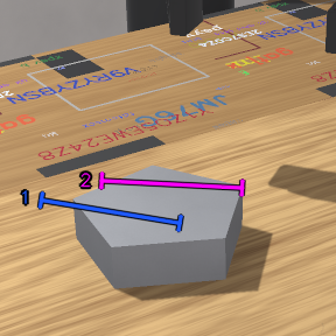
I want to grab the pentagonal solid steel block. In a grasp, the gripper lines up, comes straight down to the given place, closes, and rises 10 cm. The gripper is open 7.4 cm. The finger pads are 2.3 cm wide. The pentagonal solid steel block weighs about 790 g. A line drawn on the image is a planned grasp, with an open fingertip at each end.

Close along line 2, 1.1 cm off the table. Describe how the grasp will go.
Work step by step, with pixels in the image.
Open fingertips: (101, 180) and (242, 187)
Way in: clear.
The fingers overlap it by 1.1 cm from their tips.
They meet a corner or a slope.
That's too steep for friction to hold.
Answer: It slips out as the fingers close.
